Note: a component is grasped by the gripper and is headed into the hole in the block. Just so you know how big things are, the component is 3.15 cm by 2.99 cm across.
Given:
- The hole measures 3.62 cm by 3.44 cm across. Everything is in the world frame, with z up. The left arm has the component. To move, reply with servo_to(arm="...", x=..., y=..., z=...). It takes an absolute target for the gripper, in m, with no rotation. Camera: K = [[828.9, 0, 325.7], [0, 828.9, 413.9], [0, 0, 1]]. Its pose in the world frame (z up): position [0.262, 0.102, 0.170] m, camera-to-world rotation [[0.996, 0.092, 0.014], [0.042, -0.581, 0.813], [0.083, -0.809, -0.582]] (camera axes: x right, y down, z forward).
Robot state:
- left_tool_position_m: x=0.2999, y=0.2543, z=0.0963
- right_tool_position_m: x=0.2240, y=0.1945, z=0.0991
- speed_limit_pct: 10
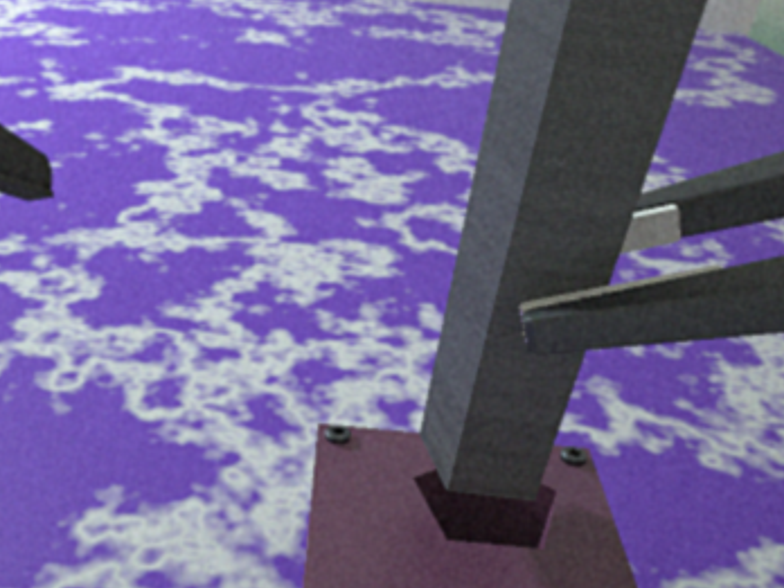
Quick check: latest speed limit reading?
10%

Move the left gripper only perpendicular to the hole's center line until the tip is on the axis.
servo_to(arm="left", x=0.3028, y=0.2542, z=0.0963)
